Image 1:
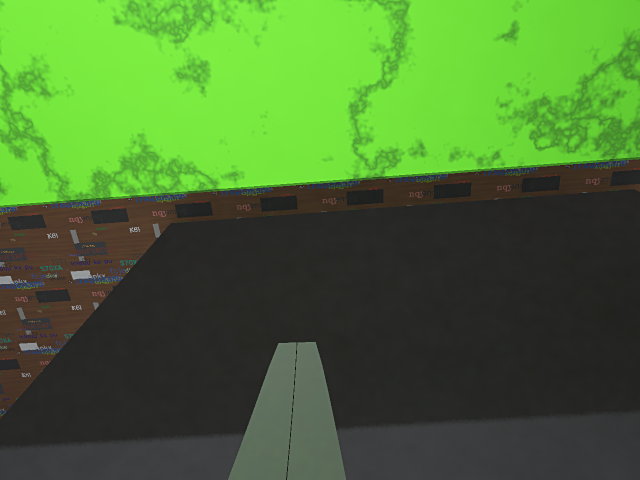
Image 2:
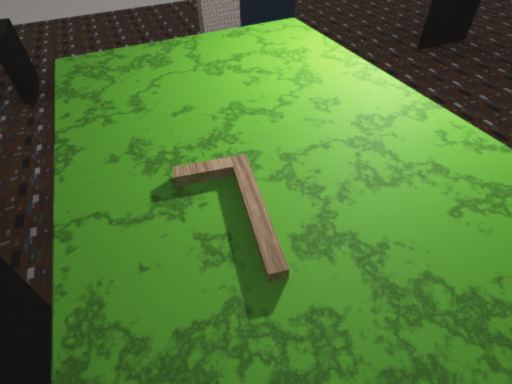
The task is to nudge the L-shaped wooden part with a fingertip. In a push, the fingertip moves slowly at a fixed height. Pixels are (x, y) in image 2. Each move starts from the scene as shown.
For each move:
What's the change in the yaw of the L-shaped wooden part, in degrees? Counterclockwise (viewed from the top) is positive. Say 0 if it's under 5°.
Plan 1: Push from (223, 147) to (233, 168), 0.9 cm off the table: 0
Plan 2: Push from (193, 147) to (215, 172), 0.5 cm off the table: 0
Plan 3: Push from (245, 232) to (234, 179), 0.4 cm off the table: 0
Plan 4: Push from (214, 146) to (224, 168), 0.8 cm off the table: 0
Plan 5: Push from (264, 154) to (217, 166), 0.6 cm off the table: 21
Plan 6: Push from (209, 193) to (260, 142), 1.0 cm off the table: -24
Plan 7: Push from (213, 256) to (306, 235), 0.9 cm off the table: 25
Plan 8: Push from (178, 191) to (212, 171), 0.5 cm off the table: -15
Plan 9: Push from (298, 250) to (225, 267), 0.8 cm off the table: -26
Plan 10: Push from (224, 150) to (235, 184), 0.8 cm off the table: 0
